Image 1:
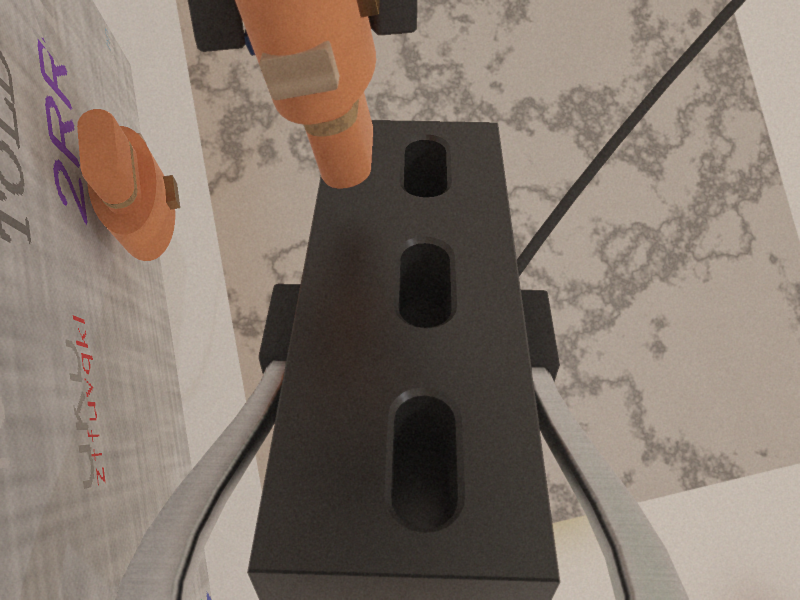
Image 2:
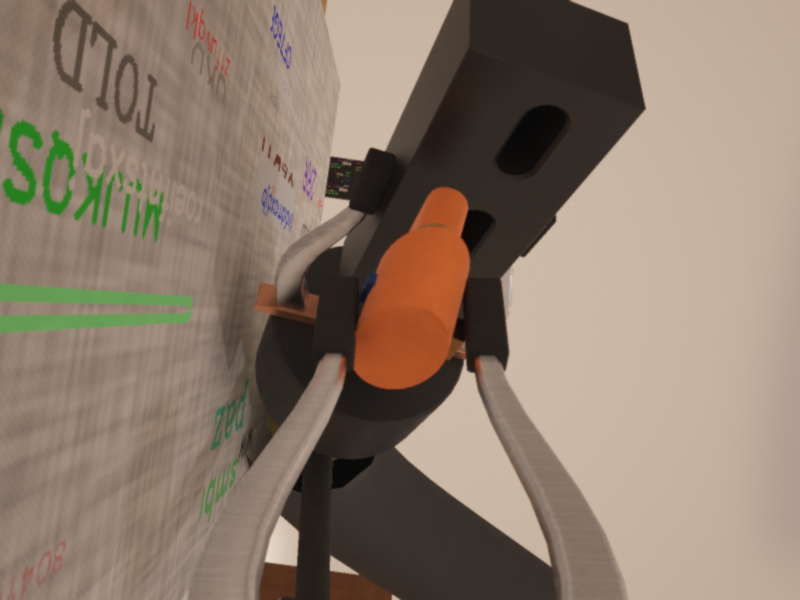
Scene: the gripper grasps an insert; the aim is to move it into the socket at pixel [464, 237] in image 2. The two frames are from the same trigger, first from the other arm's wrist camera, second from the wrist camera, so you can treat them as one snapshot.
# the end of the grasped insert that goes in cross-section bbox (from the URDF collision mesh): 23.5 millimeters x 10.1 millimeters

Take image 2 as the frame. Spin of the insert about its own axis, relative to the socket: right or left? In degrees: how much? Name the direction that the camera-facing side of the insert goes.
left, 1°
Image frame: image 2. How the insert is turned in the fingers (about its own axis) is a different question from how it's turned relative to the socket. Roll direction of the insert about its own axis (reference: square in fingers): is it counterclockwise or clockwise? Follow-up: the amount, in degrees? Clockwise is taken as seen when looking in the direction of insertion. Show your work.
Across its tip, its midline runs from [420, 210] to [455, 226]
Square in the fingers, that would run from [419, 215] to [457, 221]
So it's rolled about 19° clockwise
Final answer: clockwise, 19°
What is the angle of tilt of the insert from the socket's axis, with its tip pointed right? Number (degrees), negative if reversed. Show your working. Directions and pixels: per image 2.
Tip at [438, 218]
30 mm back along its center line: [408, 313]
If it were straight, that would be at [433, 321]
The difference has a component of 24.7 px left
At about 4.5 px/mm, that's 24.7 / 4.5 = 5.5 mm
Its tail end leans asin(5.5 / 30) = 11° that way, so its tip points right
Final answer: 11
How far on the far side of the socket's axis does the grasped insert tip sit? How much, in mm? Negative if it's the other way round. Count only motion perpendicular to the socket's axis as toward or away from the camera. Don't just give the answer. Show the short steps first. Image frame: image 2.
Image 2: tip at [438, 218], socket at [464, 237]
Image 1: tip at [349, 154], socket at [425, 279]
Let g be the gap along the axis, d the offset away from image 2's camera, and s the offset to the right in image 2
s ≈ -7.2 mm
In image 2 it looks -4.7 mm out along the axis: 0.78 g + 0.63 d + 0.02 s = -4.7
In image 1 it looks 25.0 mm out along the axis: 0.7 g - 0.65 d + 0.29 s = 25.0
Solving: g = 14.9 mm, d = -25.7 mm
Final answer: -25.7
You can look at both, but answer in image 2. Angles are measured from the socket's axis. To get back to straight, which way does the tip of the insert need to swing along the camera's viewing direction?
Toward the camera
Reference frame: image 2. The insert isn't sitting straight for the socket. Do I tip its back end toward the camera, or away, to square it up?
Away
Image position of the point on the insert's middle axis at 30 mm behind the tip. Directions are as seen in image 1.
[306, 11]
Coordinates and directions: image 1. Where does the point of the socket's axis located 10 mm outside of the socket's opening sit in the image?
[427, 242]
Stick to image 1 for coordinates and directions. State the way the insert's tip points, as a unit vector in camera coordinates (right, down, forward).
[0.19, 0.67, 0.72]
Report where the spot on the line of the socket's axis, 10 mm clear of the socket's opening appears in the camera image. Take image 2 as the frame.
[464, 265]
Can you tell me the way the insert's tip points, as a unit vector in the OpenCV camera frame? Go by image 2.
[0.25, -0.78, 0.58]
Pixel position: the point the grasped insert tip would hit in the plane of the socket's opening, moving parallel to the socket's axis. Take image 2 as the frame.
[440, 175]
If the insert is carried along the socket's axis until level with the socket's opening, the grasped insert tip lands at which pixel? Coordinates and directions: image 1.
[352, 210]
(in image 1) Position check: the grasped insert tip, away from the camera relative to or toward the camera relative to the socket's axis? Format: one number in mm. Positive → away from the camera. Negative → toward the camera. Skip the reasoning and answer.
21.9
